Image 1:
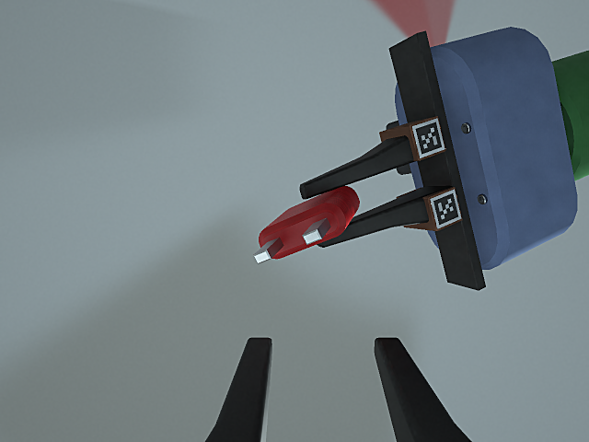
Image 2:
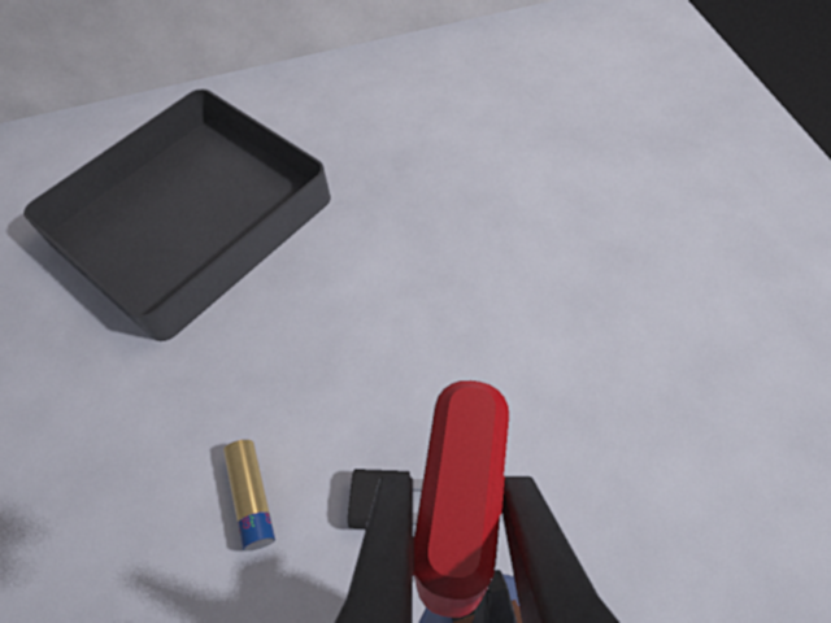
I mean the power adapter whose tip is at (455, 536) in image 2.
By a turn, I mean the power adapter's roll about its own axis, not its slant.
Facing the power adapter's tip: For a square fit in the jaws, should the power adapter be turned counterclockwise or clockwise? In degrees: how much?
9° clockwise
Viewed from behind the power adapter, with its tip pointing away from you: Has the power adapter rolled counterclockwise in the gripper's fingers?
No
